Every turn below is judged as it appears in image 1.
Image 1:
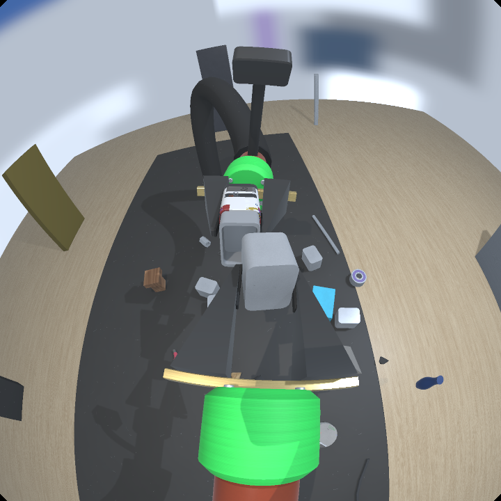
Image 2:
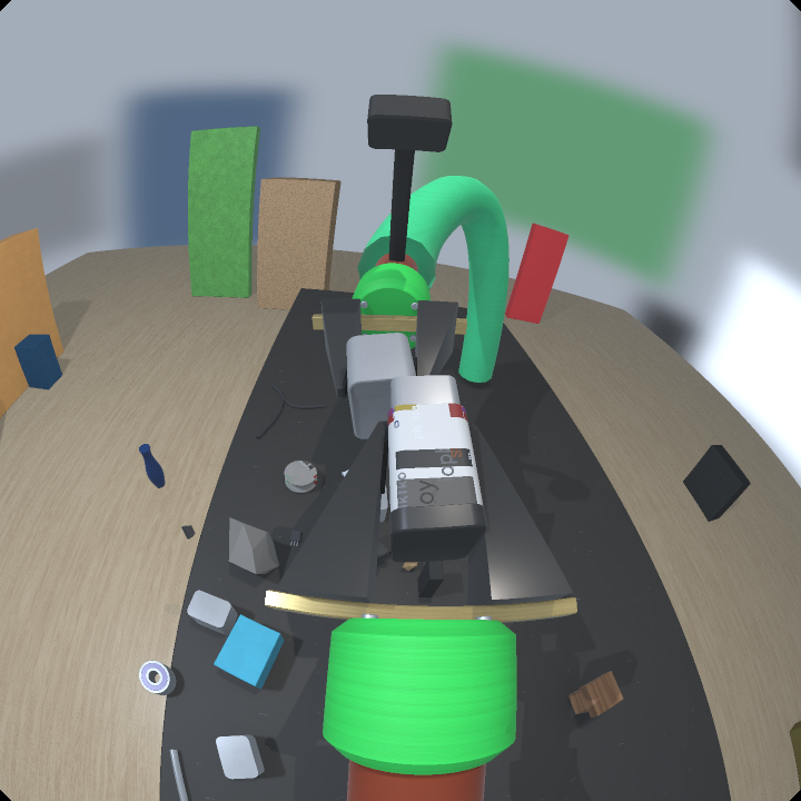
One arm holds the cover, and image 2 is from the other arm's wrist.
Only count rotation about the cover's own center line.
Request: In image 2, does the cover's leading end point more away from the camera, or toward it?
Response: Toward
